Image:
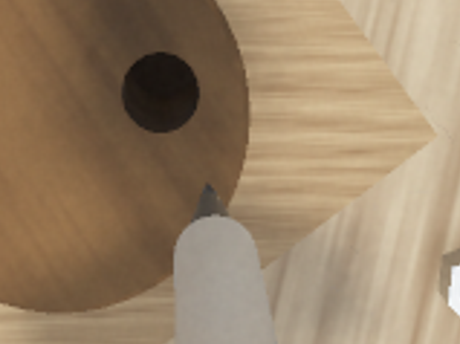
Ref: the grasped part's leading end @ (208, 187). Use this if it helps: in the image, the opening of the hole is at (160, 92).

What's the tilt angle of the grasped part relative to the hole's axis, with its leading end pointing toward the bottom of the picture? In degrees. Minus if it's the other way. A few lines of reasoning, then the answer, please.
Leading end at (208, 187)
30 mm back along its center line: (218, 277)
If it were straight, that would be at (217, 256)
The difference has a component of 21.5 px toward the bottom of the picture
At about 7.4 px/mm, that's 21.5 / 7.4 = 2.9 mm
Its tail end leans asin(2.9 / 30) = 6° that way, so its leading end points toward the top of the picture
Final answer: -6
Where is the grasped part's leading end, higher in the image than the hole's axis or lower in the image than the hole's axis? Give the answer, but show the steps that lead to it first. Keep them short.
Leading end at (208, 187), hole at (160, 92)
Gap along the axis ≈ 20.1 mm
Pushed straight in, it lands at (203, 155)
Its miss has a component of 62.5 px toward the bottom of the picture
Scale that way ≈ 4.95 px/mm
Offset = 62.5 / 4.95 = 12.6 mm
Final answer: lower
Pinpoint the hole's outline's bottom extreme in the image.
(160, 133)
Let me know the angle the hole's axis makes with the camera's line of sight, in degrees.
12 degrees
